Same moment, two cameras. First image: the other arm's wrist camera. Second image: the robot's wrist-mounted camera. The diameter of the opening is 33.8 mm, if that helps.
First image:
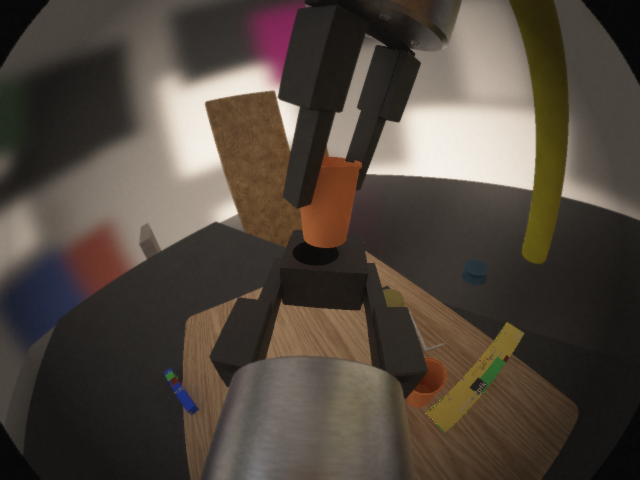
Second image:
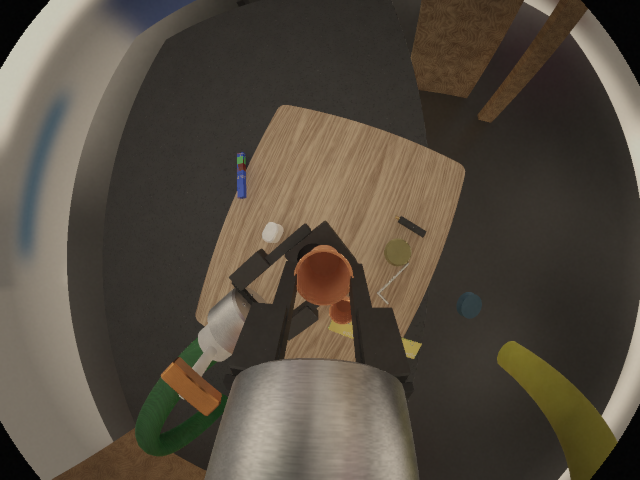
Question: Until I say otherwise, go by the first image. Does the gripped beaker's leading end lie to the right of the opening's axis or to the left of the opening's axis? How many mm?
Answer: Right, 6 mm

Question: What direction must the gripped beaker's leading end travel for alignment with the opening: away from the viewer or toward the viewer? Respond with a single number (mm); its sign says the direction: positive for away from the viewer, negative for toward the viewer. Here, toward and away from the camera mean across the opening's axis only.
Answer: -9
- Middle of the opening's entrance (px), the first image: [315, 252]
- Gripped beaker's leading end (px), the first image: [324, 236]
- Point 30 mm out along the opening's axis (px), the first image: [316, 213]
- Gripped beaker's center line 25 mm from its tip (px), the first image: [326, 205]
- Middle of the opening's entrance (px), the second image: [313, 259]
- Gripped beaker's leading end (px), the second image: [324, 260]
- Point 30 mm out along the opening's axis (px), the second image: [311, 267]
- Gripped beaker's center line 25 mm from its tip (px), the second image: [323, 267]
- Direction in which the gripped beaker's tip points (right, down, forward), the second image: [0.04, -0.17, 0.98]
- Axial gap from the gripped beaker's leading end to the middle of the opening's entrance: 8 mm
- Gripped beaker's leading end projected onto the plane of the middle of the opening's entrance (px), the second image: [324, 258]
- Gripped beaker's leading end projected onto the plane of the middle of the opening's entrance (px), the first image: [324, 246]
